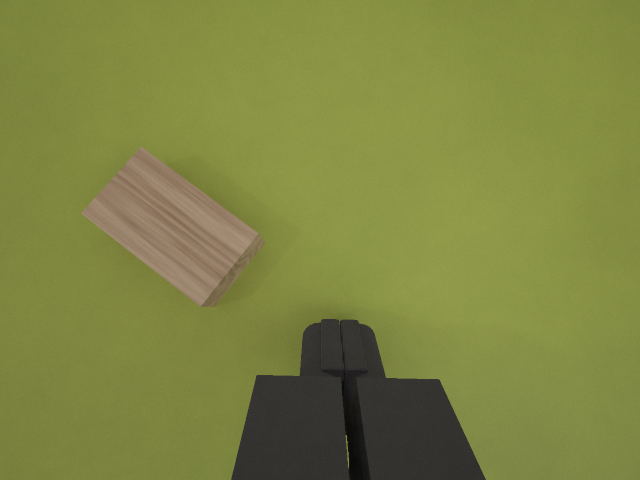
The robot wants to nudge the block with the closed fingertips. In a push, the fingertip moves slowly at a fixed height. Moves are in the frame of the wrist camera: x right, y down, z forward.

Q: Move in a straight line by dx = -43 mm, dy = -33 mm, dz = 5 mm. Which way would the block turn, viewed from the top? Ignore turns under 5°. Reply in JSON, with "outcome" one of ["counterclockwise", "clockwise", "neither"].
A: {"outcome": "neither"}

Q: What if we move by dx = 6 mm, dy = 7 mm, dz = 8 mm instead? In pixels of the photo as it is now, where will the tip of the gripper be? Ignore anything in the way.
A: (351, 359)

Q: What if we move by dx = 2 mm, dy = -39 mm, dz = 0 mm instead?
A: (343, 247)

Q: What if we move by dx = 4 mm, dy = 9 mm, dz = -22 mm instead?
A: (354, 398)

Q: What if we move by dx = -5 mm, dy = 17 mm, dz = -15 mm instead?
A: (324, 412)
